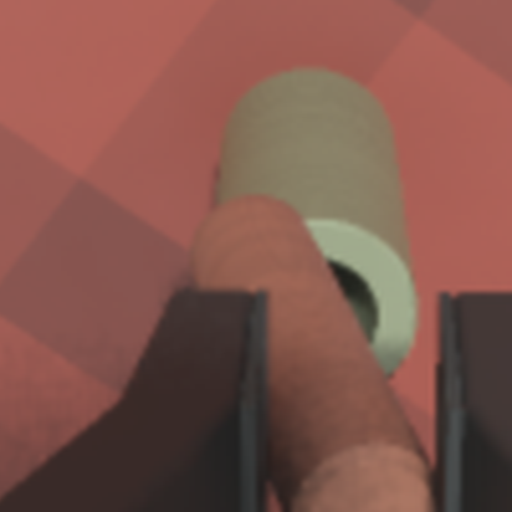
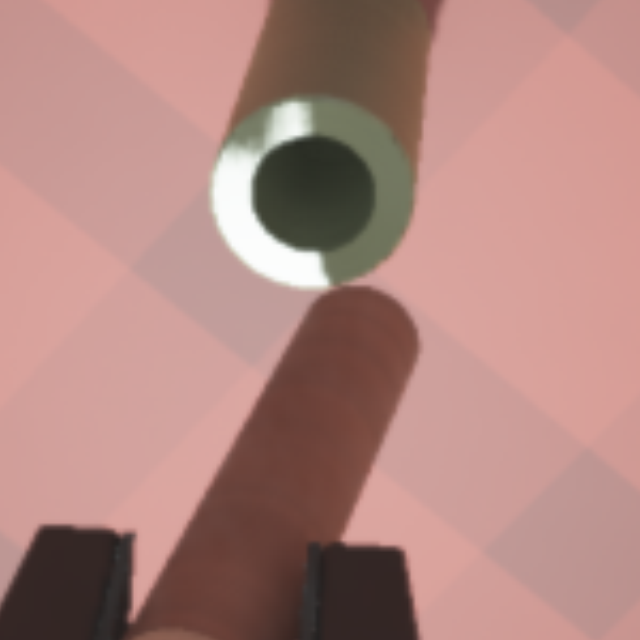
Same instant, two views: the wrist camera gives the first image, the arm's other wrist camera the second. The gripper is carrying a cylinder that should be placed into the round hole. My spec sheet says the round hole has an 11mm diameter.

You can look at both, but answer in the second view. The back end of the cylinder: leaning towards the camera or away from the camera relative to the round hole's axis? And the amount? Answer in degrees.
Away, 2°
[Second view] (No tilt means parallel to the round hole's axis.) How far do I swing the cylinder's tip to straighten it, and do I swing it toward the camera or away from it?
2°, away from the camera
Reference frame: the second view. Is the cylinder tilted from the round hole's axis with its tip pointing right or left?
Right
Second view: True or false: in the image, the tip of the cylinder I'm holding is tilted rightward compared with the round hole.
True
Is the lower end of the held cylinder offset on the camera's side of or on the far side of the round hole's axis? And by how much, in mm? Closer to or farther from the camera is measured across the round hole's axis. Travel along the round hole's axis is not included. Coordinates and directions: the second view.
Far side, 9 mm
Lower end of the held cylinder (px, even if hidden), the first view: [250, 249]
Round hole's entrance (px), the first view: [315, 317]
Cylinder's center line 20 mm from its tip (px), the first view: [291, 342]
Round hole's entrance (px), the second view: [312, 194]
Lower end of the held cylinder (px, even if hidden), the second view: [362, 336]
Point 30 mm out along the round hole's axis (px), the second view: [276, 355]
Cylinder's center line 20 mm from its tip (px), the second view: [302, 458]
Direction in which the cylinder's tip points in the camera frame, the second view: [0.15, -0.23, 0.96]
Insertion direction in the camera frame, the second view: [-0.01, -0.23, 0.97]
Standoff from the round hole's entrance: 7 mm
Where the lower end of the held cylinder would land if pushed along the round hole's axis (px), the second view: [367, 298]
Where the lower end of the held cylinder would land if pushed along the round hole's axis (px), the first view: [250, 217]
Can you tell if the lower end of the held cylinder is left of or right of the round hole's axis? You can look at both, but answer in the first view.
Left
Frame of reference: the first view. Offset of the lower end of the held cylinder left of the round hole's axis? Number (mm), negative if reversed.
+5
